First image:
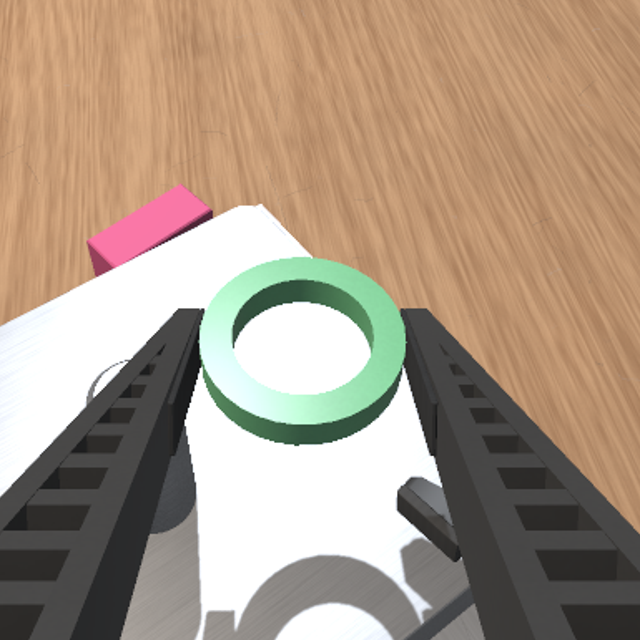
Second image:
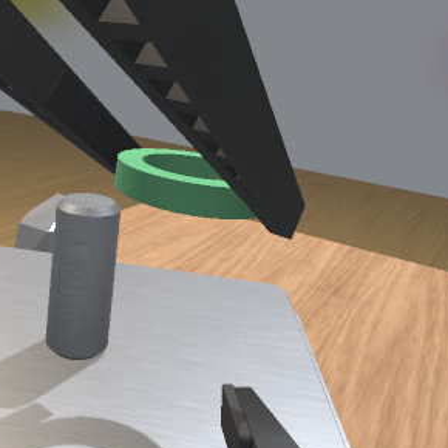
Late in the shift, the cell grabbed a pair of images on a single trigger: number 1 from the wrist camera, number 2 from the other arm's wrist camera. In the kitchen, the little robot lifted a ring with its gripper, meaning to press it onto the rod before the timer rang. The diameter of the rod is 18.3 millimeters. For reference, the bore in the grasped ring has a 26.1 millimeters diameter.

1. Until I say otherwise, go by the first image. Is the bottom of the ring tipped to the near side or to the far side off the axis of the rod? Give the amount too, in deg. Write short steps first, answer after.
If it were straight, the ring would be seen about 34° from end-on
It's seen about 36° from end-on
Its top leans 36 - 34 = 2° to the far side, so its bottom points to the near side
=> near side, 2°

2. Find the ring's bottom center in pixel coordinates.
(302, 356)

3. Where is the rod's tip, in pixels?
(131, 392)

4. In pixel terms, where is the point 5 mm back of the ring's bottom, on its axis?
(302, 340)

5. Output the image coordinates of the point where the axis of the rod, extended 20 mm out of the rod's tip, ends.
(116, 331)

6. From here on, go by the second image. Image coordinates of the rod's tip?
(89, 200)

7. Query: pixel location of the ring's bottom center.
(191, 194)

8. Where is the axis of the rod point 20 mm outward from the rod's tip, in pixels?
(95, 130)

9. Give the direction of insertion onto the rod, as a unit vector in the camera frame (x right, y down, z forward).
[-0.09, 0.99, 0.14]

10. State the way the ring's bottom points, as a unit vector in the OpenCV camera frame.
[-0.13, 0.98, 0.14]

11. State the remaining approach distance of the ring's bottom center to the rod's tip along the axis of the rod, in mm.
10.2 mm

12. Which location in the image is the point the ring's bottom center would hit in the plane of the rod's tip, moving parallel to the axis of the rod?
(187, 234)

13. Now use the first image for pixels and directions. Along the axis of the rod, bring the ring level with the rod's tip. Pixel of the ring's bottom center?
(302, 386)
